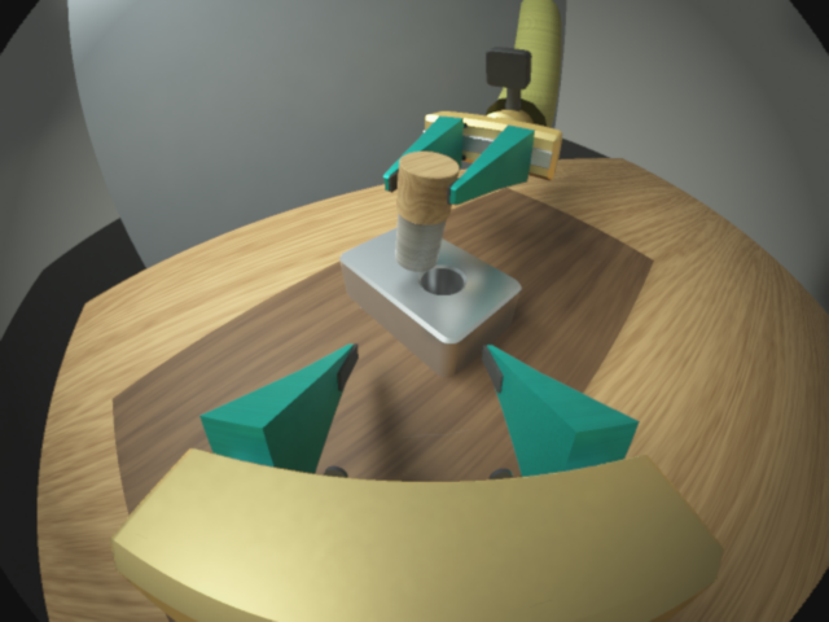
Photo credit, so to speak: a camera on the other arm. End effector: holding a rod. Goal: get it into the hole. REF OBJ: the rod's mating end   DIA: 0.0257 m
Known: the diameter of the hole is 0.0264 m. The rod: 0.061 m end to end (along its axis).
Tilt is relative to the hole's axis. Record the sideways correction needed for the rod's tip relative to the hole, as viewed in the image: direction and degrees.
Right, 7°

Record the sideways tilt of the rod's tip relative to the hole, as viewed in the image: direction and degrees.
Left, 7°

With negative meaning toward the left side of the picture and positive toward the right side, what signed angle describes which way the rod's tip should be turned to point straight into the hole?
+7°

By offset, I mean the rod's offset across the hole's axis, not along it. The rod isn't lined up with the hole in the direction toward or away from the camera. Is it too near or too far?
Too far

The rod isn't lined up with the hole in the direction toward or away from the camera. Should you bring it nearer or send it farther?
Nearer

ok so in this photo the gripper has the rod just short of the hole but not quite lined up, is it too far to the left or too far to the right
too far to the left

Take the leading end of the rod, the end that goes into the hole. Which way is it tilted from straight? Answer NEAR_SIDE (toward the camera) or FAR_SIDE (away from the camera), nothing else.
FAR_SIDE

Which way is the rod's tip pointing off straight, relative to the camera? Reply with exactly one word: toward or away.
away
